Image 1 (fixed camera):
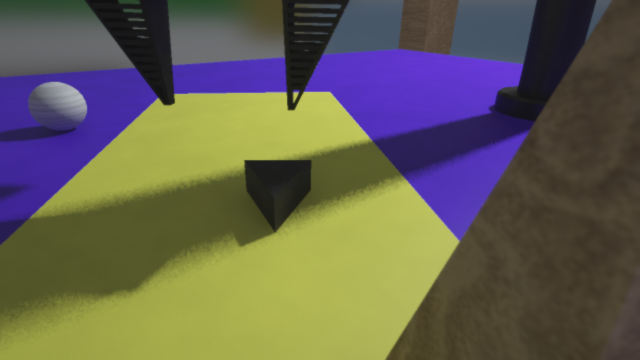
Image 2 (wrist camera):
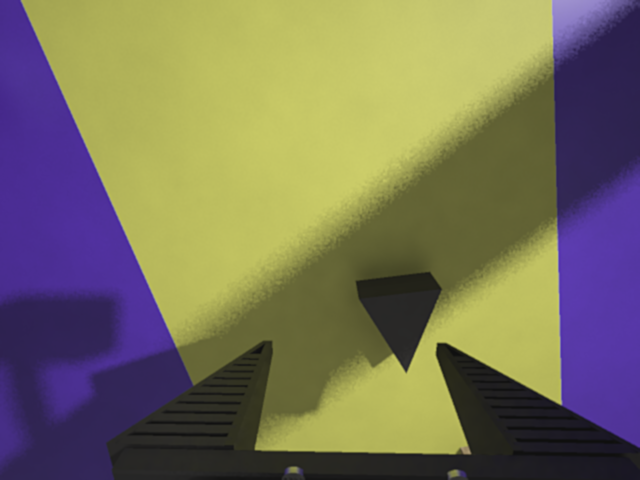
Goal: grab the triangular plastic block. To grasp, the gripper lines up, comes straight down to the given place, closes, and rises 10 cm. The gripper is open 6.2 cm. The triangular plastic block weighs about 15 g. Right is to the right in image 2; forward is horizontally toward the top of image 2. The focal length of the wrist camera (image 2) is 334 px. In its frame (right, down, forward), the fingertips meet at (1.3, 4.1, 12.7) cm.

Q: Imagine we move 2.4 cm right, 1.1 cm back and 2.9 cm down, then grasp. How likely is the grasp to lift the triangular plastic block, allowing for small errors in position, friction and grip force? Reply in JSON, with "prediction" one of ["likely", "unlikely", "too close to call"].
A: {"prediction": "unlikely"}
